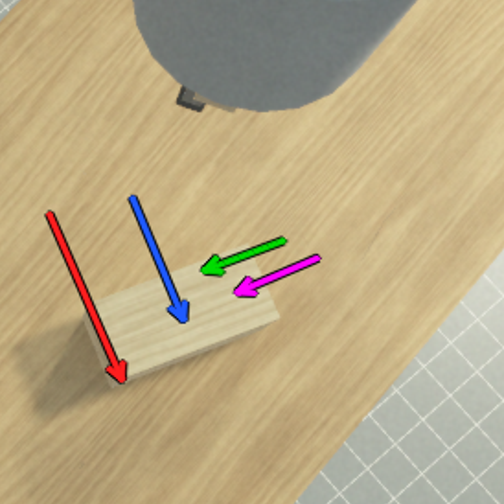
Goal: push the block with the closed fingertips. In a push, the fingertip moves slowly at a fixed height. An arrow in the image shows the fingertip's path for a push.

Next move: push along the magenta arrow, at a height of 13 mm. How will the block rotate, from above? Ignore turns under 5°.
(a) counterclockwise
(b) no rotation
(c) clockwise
b
